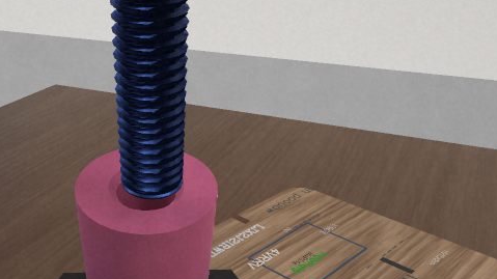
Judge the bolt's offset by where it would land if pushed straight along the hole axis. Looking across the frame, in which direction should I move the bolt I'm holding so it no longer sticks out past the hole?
To the left.

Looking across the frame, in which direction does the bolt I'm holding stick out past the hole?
To the right.

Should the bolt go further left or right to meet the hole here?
left

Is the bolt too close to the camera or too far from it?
Too close

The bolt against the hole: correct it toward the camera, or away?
away

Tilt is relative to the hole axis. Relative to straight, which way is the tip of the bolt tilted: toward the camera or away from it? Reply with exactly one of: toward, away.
toward

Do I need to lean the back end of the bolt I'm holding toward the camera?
Yes.
